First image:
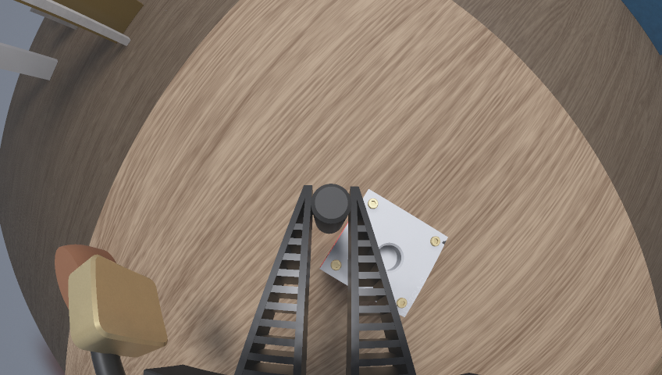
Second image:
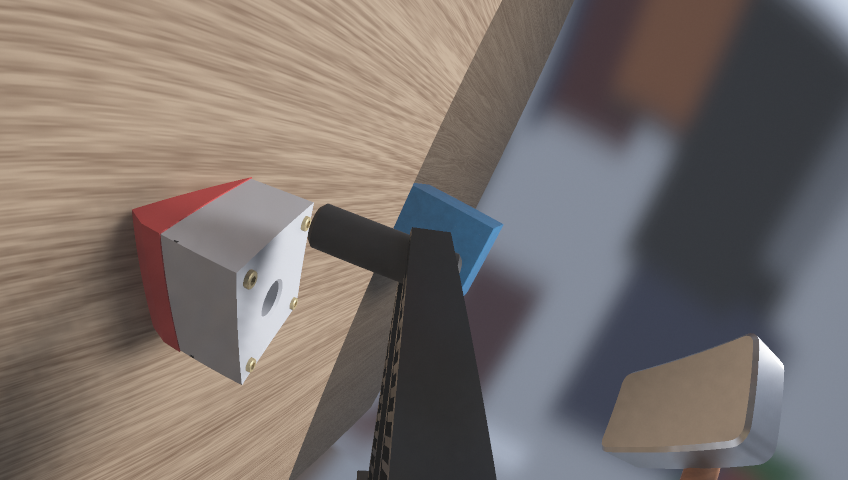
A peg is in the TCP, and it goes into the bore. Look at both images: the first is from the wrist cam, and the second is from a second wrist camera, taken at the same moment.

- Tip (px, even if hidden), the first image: [329, 220]
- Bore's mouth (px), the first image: [389, 257]
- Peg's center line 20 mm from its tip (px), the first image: [330, 212]
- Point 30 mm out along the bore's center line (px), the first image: [407, 257]
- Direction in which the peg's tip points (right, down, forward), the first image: [-0.02, 0.25, 0.97]
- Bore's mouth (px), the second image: [272, 299]
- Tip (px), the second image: [316, 223]
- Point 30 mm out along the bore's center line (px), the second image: [358, 335]
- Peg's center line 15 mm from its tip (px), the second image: [369, 244]
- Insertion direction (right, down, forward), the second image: [-0.94, -0.35, -0.03]
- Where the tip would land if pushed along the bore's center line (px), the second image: [281, 210]
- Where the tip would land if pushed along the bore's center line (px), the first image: [329, 223]
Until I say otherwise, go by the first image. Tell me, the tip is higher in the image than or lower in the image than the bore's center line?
Higher
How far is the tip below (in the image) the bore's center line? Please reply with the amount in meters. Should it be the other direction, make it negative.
-0.017
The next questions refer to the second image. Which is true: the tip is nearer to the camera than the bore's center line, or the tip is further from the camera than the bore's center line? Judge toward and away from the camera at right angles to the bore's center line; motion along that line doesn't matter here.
Nearer
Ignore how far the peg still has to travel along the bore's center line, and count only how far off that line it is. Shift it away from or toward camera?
Away
